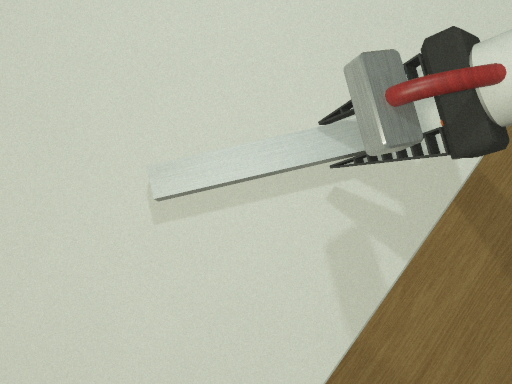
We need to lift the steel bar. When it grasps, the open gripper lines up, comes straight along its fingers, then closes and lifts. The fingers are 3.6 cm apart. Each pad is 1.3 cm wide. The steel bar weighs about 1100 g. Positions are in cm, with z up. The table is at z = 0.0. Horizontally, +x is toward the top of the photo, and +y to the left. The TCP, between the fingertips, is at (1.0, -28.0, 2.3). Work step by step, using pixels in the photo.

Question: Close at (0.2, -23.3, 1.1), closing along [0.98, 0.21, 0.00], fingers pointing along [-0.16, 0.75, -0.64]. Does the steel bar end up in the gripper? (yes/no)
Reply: Open fingertips: (267, 136) and (276, 176)
Their height above the table: 1.1 cm
Way in: clear.
The fingers overlap it by 2.7 cm from their tips.
Width at the pads: 2.9 cm
Once gripped, the pads press on it head-on.
Weight: about 1100 g
Center of mass: (272, 156)
The pads can hold that.
Answer: yes
